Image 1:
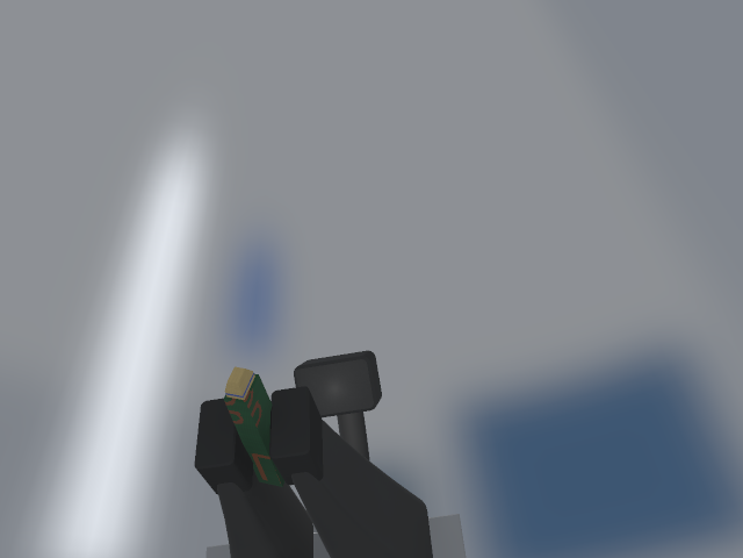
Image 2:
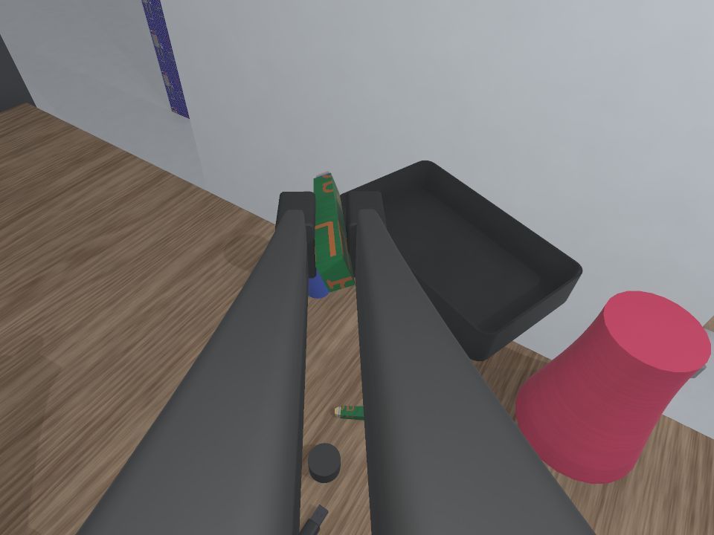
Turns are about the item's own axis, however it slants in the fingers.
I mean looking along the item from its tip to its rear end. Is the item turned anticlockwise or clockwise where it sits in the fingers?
Clockwise
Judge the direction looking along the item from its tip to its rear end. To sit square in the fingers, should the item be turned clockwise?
No
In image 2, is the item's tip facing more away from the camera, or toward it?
Away
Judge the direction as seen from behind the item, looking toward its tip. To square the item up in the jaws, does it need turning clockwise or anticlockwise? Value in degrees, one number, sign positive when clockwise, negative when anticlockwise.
19
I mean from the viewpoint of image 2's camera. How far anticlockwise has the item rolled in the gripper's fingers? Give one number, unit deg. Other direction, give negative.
19
